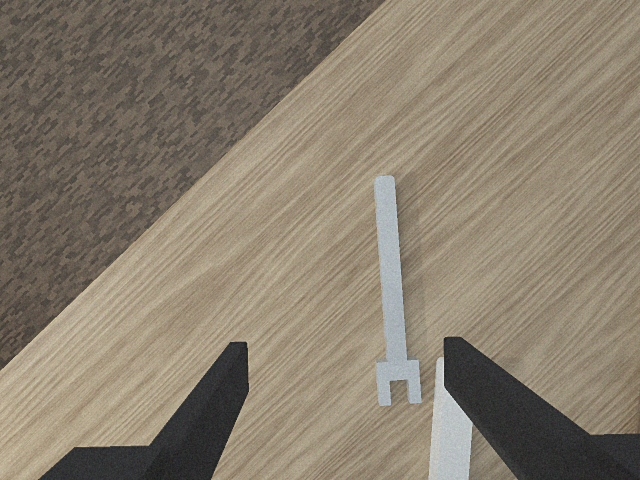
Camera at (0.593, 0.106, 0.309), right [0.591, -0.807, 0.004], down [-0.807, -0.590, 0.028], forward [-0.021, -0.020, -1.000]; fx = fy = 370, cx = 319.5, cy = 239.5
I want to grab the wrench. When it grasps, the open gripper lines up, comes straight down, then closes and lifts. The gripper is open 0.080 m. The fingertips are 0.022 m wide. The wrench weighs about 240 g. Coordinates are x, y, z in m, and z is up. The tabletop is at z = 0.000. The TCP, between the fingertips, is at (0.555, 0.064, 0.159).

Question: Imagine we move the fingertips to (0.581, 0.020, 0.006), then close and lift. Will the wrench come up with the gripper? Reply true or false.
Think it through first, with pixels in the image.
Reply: Open fingertips: (346, 303) and (443, 301)
Their height above the table: 0.006 m
Way in: clear.
The fingers overlap it by 0.004 m from their tips.
Width at the pads: 0.016 m
Once gripped, the pads press on it head-on.
Weight: about 240 g
Center of mass: (392, 300), 0.001 m horizontally from the middle of where it's gripped
The pads can hold that.
Answer: true

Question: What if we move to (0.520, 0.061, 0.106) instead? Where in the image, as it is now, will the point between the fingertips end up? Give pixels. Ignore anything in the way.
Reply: (306, 383)

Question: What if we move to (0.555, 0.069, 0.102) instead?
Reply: (332, 323)
